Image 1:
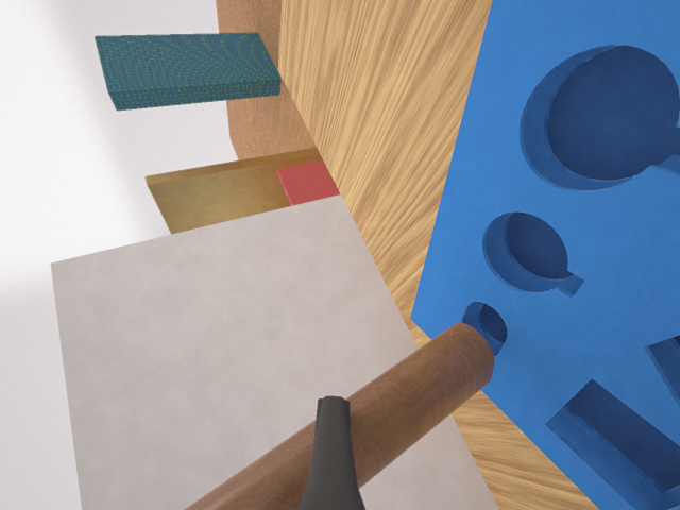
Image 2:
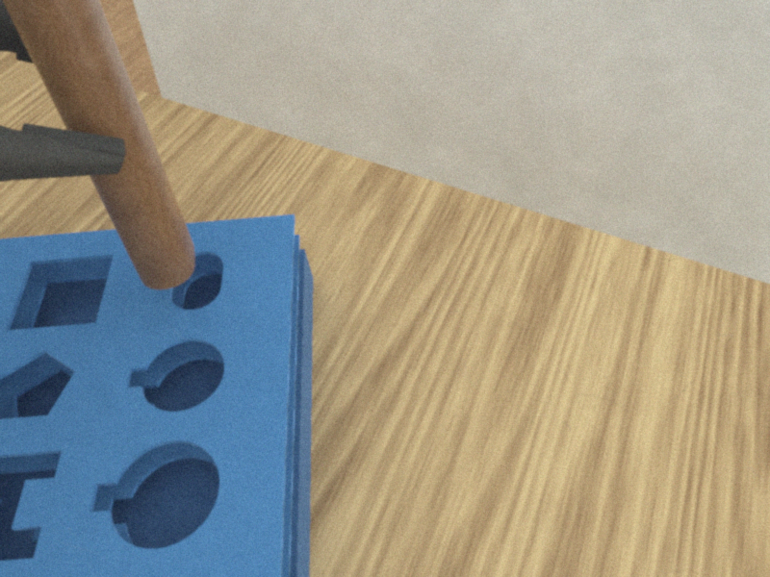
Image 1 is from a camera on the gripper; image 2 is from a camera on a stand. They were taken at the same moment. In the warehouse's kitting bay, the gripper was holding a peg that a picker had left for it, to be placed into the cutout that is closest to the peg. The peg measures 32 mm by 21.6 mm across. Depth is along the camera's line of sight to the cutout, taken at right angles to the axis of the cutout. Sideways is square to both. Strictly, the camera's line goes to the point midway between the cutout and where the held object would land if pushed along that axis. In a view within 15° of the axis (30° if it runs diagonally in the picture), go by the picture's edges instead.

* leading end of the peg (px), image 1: (470, 353)
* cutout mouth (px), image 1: (481, 330)
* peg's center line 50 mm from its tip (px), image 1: (377, 423)
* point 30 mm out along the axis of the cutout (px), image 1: (435, 360)
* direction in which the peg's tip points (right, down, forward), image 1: [0.84, -0.41, 0.35]
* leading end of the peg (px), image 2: (168, 262)
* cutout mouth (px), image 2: (197, 279)
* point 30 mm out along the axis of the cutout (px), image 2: (175, 232)
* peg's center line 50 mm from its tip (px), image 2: (123, 159)
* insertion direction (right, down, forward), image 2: [0.05, 0.61, 0.79]
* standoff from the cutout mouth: 16.8 mm
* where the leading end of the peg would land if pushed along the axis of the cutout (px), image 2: (180, 287)
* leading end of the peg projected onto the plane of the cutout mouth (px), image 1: (495, 336)
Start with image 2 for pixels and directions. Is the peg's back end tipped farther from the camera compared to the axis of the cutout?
yes
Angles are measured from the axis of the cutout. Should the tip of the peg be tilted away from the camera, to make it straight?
Yes
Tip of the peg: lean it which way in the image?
Right
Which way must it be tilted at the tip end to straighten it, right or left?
right
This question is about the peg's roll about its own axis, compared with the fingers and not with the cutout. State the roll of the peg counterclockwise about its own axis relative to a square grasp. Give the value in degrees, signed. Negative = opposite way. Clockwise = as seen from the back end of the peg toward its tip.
-3
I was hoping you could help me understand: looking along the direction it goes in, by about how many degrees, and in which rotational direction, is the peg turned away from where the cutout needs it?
9° counterclockwise
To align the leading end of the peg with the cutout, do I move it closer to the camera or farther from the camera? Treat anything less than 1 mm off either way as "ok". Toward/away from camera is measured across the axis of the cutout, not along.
ok
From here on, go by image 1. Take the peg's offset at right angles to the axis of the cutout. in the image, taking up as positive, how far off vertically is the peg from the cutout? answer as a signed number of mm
-5.3 mm
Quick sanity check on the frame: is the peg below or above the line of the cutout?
Below
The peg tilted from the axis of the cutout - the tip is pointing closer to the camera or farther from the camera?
closer
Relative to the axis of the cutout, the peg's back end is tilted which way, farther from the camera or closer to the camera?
farther
